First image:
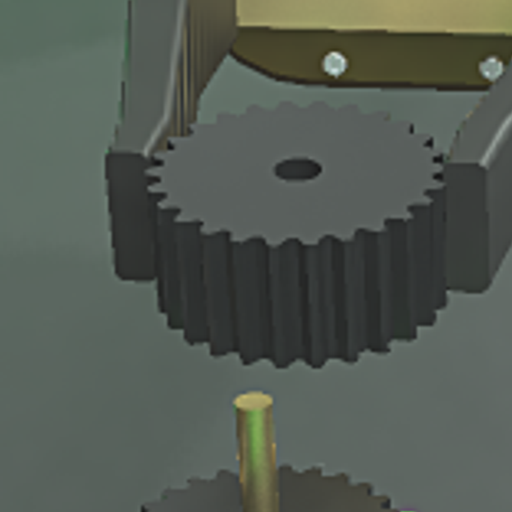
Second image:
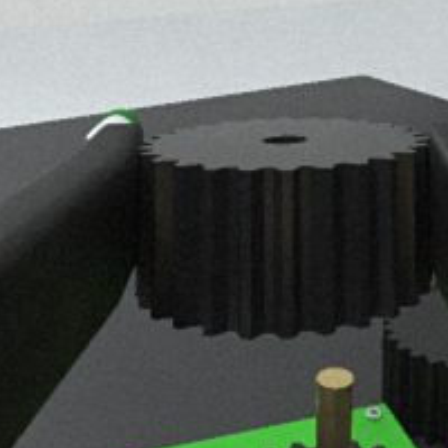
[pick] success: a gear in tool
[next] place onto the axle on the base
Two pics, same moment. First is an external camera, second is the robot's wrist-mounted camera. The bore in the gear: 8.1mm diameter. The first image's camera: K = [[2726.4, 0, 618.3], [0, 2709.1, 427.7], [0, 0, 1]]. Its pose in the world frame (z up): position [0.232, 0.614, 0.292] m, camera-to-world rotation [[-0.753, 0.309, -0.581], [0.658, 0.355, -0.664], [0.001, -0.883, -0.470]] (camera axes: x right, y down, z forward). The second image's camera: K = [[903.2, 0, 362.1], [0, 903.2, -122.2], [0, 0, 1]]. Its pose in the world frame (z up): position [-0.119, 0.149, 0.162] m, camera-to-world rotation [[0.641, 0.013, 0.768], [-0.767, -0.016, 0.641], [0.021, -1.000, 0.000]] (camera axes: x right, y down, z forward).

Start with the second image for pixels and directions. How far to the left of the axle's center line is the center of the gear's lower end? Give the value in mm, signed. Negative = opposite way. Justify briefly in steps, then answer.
Bottom at (285, 281), axle at (335, 377)
Gap along the axis ≈ 19.6 mm
Pushed straight on, it lands at (283, 395)
Its miss has a component of 51.3 px to the left
Scale that way ≈ 5.72 px/mm
Offset = 51.3 / 5.72 = 9.0 mm
So: 9.0
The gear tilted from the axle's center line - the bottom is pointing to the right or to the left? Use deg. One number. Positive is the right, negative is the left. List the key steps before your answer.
Bottom at (285, 281)
20 mm back along its center line: (285, 162)
If it were straight, that would be at (288, 165)
The difference has a component of 3.5 px to the left
At about 5.8 px/mm, that's 3.5 / 5.8 = 0.6 mm
Its tail end leans asin(0.6 / 20) = 2° that way, so its bottom points to the right
So: 2
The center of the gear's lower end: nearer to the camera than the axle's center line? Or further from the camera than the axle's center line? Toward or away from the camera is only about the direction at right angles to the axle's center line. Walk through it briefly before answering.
The second image: bottom at (285, 281), axle at (335, 377)
The first image: bottom at (304, 289), axle at (253, 401)
Let g be the gap along the axis, d the offset away from the second image's camera, and s the offset to the right in the second image
s ≈ -9.0 mm
In the second image it looks 14.4 mm out along the axis: 0.87 g + 0.48 d + 0.01 s = 14.4
In the first image it looks 18.7 mm out along the axis: 0.89 g - 0.44 d + 0.12 s = 18.7
Solving: g = 19.6 mm, d = -5.3 mm
So: nearer
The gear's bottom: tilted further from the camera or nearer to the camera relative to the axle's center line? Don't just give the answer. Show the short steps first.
Bottom at (285, 281)
20 mm back along its center line: (285, 162)
If it were straight, that would be at (288, 165)
The difference has a component of 4.0 px further from the camera
At about 1.84 px/mm, that's 4.0 / 1.84 = 2.2 mm
Its tail end leans asin(2.2 / 20) = 6° that way, so its bottom points nearer to the camera
So: nearer
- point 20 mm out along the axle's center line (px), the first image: (246, 298)
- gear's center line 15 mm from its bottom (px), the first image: (300, 214)
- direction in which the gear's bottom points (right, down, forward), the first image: [-0.02, 0.82, 0.57]
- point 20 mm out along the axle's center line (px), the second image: (337, 265)
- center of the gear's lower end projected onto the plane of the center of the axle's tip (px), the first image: (310, 390)
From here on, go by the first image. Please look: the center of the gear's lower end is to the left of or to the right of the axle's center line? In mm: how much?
10.0 mm right
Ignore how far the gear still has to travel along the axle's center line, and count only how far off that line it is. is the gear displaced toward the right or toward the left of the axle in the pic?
toward the right
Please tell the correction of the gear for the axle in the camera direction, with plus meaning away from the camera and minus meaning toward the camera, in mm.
-3.0 mm
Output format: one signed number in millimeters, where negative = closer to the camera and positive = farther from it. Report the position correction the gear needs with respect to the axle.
-3.0
